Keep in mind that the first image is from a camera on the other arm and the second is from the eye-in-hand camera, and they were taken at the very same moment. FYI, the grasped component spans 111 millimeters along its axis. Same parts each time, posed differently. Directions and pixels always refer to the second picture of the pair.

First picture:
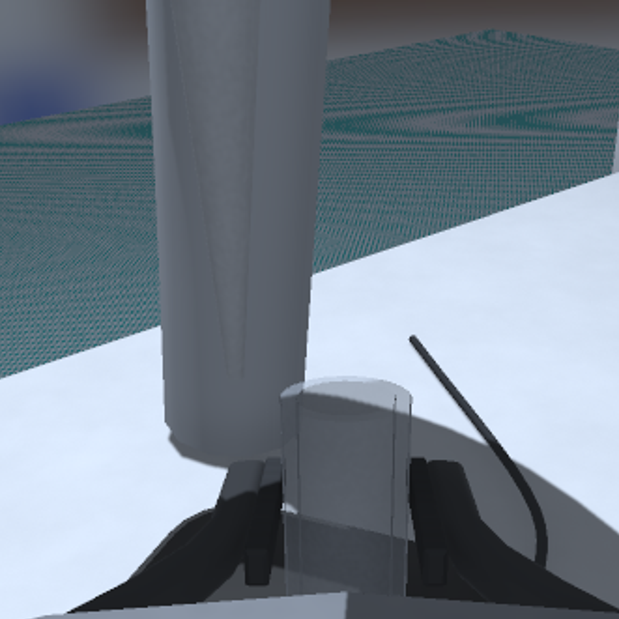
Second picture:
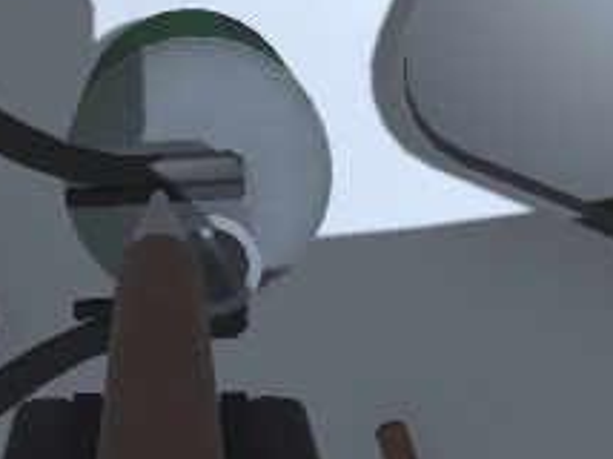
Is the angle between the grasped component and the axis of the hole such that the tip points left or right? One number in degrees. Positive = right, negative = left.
0

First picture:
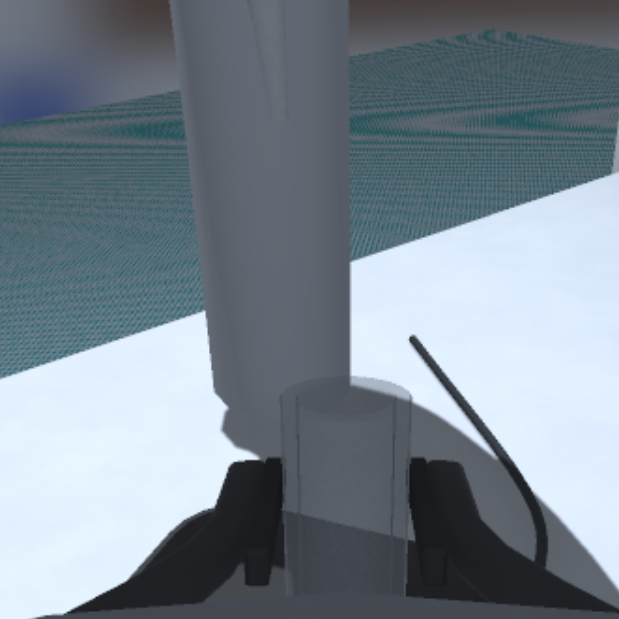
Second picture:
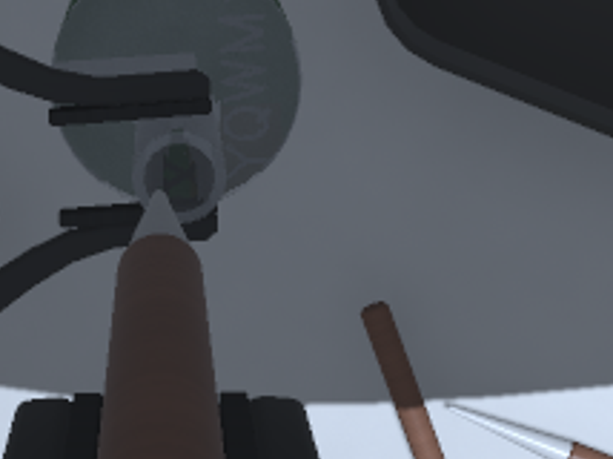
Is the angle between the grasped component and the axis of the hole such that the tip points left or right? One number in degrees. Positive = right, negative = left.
0
